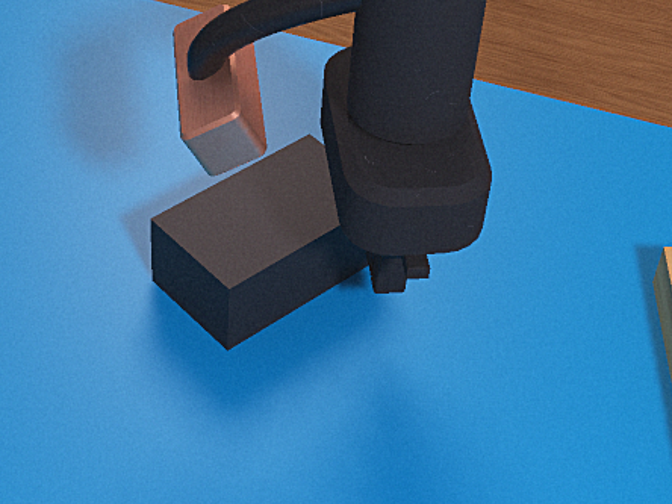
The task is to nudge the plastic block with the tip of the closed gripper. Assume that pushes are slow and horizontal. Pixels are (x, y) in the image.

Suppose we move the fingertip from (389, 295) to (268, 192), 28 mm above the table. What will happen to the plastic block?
It slides, and turns counterclockwise by about 50° (seen from above).
